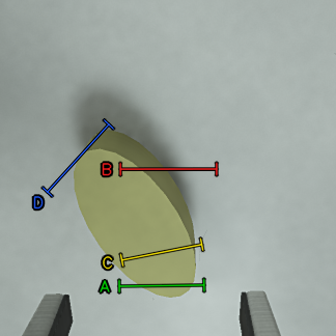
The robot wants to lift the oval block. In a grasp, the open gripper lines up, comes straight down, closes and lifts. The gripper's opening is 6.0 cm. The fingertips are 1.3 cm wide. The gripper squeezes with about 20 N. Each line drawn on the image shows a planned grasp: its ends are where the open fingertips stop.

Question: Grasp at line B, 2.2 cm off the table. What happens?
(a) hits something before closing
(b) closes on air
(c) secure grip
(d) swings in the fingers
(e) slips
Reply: a
